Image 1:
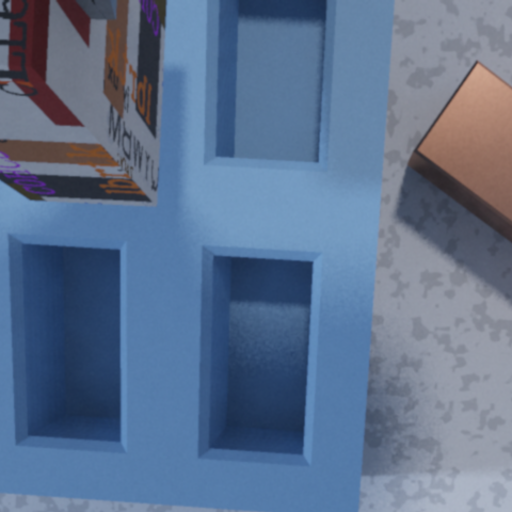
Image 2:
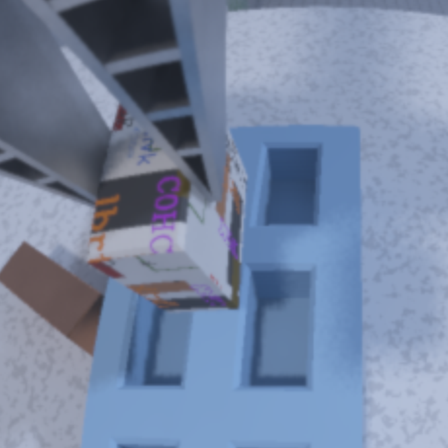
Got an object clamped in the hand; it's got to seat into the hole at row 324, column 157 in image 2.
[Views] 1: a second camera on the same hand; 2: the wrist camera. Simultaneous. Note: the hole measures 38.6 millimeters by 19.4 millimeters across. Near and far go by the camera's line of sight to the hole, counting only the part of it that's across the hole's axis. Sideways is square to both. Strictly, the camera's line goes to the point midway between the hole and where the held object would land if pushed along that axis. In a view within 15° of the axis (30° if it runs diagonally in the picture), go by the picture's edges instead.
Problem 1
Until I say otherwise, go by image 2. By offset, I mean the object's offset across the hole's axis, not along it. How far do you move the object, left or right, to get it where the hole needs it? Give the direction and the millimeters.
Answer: 24 mm left

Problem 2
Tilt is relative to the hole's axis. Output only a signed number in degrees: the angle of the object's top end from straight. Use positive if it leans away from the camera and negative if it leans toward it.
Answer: -9

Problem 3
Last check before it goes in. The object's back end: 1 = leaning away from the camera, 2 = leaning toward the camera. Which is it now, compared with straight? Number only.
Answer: 2

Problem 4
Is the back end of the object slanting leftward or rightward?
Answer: It slants leftward.
